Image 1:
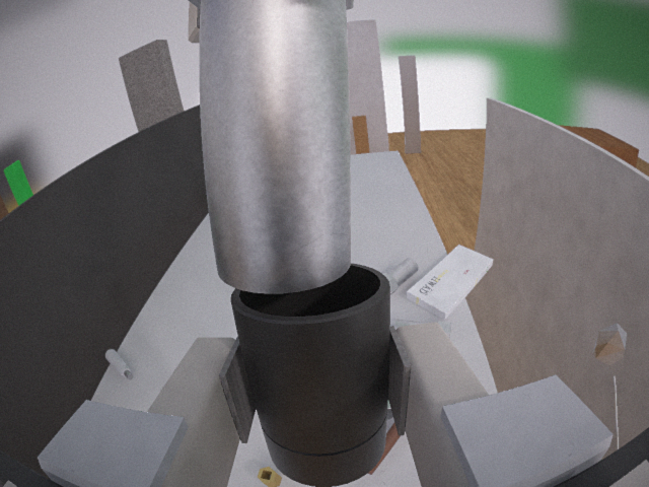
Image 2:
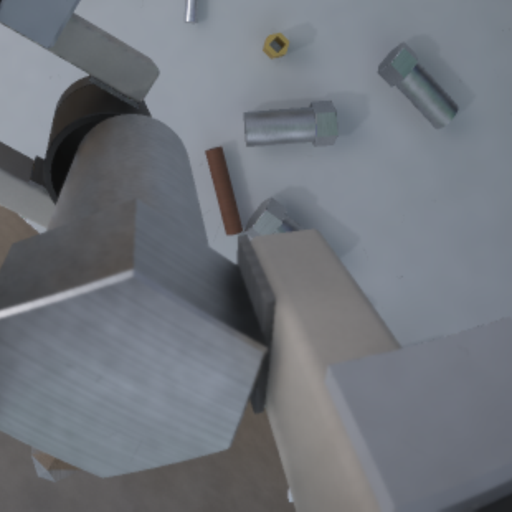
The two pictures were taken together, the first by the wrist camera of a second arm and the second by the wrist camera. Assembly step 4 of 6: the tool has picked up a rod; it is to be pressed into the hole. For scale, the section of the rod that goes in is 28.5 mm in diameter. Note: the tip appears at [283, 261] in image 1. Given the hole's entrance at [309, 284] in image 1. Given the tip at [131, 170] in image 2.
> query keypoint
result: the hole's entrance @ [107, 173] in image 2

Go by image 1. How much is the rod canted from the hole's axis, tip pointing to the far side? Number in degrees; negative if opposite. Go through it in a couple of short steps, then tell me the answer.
Tip at [283, 261]
50 mm back along its center line: [273, 20]
If it were straight, that would be at [265, 32]
The difference has a component of 11.9 px to the near side
At about 2.11 px/mm, that's 11.9 / 2.11 = 5.6 mm
Its tail end leans asin(5.6 / 50) = 6° that way, so its tip points to the far side
Answer: 6
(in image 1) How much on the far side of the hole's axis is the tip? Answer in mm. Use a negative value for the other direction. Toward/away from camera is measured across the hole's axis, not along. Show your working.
Image 1: tip at [283, 261], hole at [309, 284]
Image 2: tip at [131, 170], hole at [107, 173]
Let g be the gap along the axis, d the offset away from image 1's camera, and s the offset to the right in image 1
s ≈ -4.8 mm
In image 1 it looks 5.4 mm out along the axis: 0.94 g + 0.35 d + 0.01 s = 5.4
In image 2 it looks 6.1 mm across the axis (right is positive): 0.86 d - 0.51 s = 6.1
Solving: g = 4.2 mm, d = 4.2 mm
Answer: 4.2
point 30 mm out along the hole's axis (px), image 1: [295, 133]
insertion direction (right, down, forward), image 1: [0.08, 0.97, 0.23]
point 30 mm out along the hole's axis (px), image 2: [114, 231]
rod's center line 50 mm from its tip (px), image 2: [123, 288]
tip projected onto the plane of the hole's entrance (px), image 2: [130, 163]
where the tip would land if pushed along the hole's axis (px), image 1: [285, 280]
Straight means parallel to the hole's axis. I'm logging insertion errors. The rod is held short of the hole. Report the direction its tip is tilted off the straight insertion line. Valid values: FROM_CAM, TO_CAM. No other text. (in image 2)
FROM_CAM
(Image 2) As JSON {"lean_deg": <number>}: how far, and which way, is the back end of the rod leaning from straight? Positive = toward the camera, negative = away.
{"lean_deg": 2}
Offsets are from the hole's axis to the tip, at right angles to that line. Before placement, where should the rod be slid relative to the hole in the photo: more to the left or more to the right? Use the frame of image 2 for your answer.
It should be slid more to the left.
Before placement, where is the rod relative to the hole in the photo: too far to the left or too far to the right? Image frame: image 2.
It's too far to the right.
